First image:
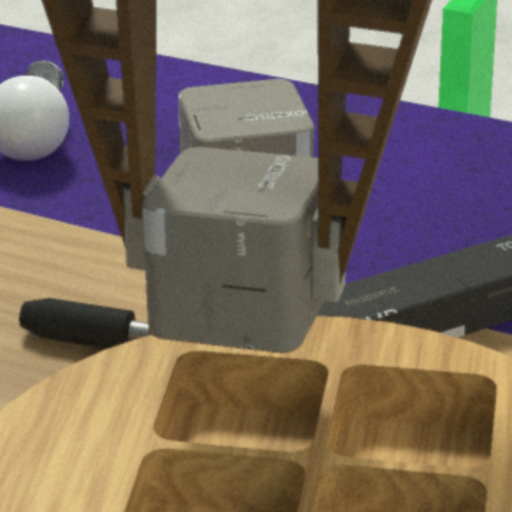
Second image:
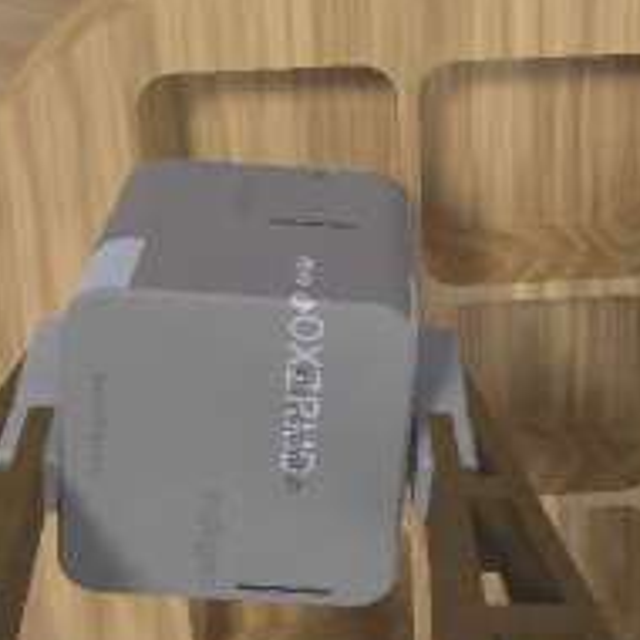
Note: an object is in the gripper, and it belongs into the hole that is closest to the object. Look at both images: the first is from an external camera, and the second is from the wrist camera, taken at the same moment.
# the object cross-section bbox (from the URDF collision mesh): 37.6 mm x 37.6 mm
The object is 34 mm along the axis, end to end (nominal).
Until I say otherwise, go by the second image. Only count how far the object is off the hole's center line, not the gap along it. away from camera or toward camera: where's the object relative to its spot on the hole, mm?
away from camera, 0.9 mm
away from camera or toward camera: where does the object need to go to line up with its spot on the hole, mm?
toward camera, 0.9 mm
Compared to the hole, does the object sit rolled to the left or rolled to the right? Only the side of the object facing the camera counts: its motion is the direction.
Right
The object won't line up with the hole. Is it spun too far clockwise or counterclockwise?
It's spun 6° too far clockwise.
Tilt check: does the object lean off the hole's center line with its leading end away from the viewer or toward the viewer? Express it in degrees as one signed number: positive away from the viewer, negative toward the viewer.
4
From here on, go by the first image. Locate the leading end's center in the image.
(241, 310)
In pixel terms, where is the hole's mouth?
(242, 399)
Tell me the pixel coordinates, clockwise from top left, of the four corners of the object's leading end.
(191, 270), (331, 285), (294, 355), (146, 337)
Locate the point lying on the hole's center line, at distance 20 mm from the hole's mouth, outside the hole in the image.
(242, 332)
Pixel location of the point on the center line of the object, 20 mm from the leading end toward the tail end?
(239, 236)
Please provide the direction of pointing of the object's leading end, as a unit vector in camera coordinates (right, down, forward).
[0.02, 0.90, 0.43]
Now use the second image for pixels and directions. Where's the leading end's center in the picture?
(262, 292)
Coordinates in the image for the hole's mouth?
(273, 186)
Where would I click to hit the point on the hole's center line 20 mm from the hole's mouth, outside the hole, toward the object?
(265, 257)
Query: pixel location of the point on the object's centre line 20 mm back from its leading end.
(247, 379)
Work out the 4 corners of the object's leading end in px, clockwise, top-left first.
(132, 158), (407, 177), (386, 418), (123, 402)
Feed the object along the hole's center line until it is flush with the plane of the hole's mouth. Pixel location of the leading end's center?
(273, 191)
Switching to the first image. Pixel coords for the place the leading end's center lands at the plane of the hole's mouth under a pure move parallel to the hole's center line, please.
(241, 401)
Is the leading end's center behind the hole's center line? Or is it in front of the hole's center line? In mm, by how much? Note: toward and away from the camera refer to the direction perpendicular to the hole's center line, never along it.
0.9 mm in front
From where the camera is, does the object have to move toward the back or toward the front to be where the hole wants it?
back
